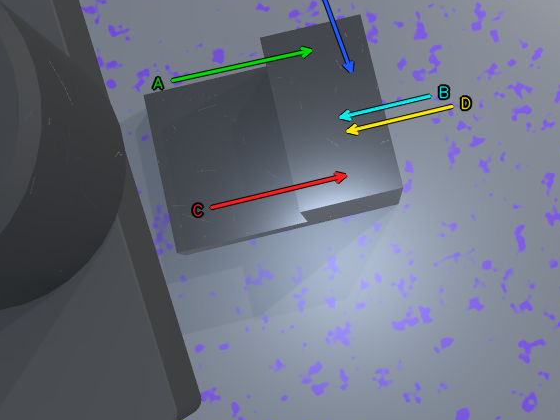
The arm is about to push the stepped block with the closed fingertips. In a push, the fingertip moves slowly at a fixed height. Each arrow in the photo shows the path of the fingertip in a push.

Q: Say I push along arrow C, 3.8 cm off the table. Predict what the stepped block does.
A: It slides, and turns counterclockwise by about 25° (seen from above).
